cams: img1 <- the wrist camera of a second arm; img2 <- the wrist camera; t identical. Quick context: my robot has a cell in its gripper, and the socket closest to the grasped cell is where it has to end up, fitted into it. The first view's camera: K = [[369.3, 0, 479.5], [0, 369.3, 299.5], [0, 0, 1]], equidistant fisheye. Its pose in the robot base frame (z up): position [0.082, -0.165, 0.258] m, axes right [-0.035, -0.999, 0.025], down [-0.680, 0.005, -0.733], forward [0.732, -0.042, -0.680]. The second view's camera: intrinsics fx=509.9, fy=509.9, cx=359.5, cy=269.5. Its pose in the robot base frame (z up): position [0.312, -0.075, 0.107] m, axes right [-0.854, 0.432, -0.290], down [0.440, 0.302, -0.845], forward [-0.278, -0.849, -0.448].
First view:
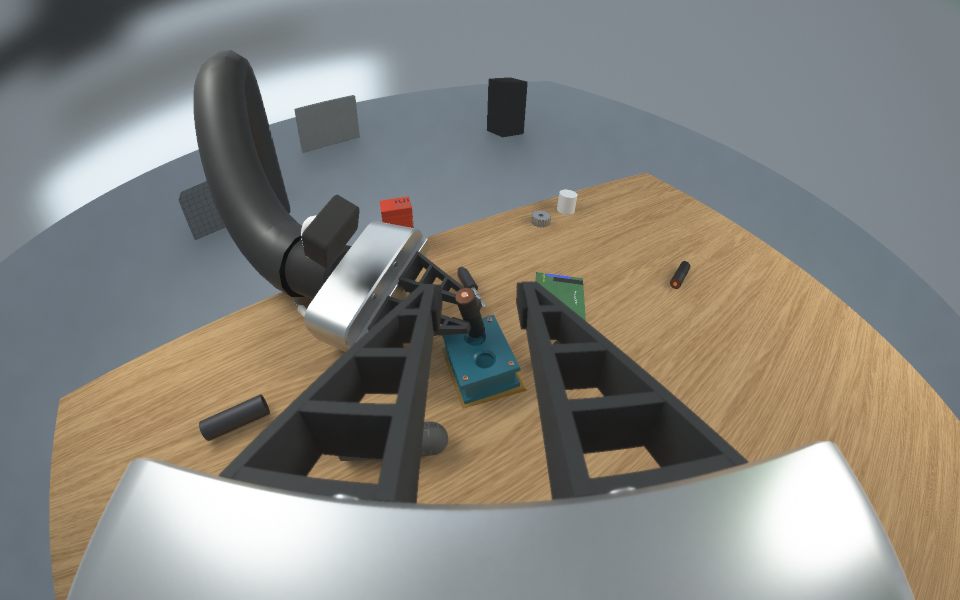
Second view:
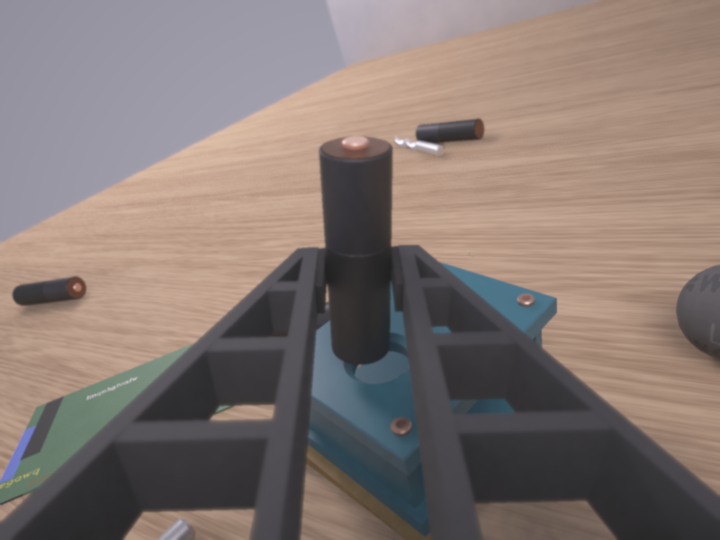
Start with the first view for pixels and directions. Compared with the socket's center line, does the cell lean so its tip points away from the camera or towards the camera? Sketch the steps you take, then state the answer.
Tip at [476, 330]
50 mm back along its center line: [464, 295]
If it were straight, that would be at [470, 285]
The difference has a component of 8.2 px towards the camera
At about 0.96 px/mm, that's 8.2 / 0.96 = 8.5 mm
Its rear end leans asin(8.5 / 50) = 10° that way, so its tip points away from the camera
Answer: Away

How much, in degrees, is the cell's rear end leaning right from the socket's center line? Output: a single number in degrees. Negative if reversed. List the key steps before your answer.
Tip at [476, 330]
50 mm back along its center line: [464, 295]
If it were straight, that would be at [470, 285]
The difference has a component of 7.2 px left
At about 1.41 px/mm, that's 7.2 / 1.41 = 5.1 mm
Its rear end leans asin(5.1 / 50) = 6° that way, so its tip points right
Answer: -6

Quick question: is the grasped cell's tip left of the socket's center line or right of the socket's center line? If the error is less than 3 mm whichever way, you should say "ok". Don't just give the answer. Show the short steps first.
Tip at [476, 330], socket at [475, 337]
Gap along the axis ≈ 4.4 mm
Pushed straight in, it lands at [476, 334]
Its miss has a component of 2.3 px right
Scale that way ≈ 1.22 px/mm
Offset = 2.3 / 1.22 = 1.9 mm
Answer: ok

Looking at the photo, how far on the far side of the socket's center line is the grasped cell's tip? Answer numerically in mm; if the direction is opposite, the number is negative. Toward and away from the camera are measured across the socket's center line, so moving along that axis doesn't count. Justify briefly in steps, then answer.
The first view: tip at [476, 330], socket at [475, 337]
The second view: tip at [360, 346], socket at [379, 356]
Let g be the gap along the axis, d the offset away from the first view's camera, and s the offset to the right in the first view
s ≈ 1.9 mm
In the first view it looks 5.2 mm out along the axis: 0.64 g + 0.77 d = 5.2
In the second view it looks 3.6 mm out along the axis: 0.75 g - 0.27 d + 0.61 s = 3.6
Solving: g = 4.4 mm, d = 3.1 mm
Answer: 3.1

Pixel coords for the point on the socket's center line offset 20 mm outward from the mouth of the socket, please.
[472, 321]

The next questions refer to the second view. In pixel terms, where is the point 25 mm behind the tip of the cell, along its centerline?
[358, 258]

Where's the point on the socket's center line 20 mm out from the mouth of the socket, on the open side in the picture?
[361, 292]

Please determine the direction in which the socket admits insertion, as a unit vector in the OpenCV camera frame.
[0.22, 0.82, 0.52]

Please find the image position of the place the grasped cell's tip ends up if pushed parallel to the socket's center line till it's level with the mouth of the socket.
[364, 359]

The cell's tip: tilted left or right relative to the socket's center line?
Left

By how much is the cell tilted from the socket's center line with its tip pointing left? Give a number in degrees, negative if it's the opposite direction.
11
